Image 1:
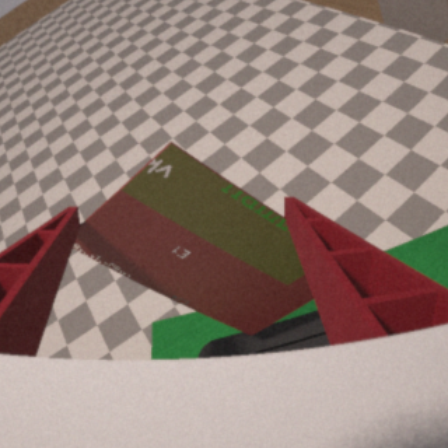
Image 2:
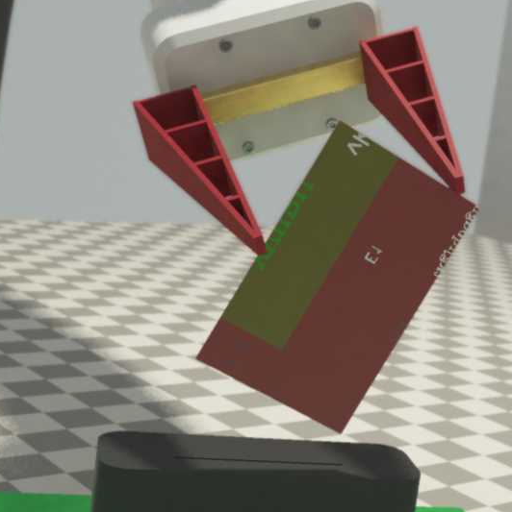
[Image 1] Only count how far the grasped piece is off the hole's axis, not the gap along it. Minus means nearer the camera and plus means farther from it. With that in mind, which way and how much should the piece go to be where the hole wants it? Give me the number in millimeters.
-2.7 mm

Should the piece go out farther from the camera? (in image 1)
No

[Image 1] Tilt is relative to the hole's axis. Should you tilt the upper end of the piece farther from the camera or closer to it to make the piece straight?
closer

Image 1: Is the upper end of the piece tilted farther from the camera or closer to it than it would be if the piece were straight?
farther

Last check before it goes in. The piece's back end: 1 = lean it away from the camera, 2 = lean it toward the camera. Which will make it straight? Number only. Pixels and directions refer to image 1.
2

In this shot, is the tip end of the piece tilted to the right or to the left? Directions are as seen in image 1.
It's tilted to the right.
